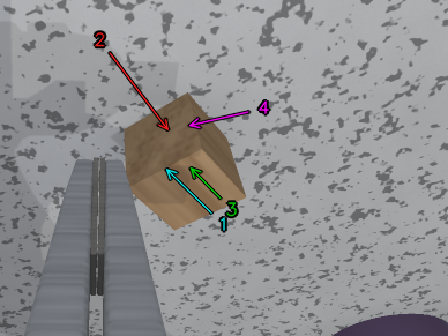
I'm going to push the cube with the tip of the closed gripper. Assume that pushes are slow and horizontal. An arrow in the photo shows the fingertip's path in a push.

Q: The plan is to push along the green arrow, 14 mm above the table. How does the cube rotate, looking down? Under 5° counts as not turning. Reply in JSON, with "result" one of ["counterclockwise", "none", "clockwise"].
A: {"result": "none"}
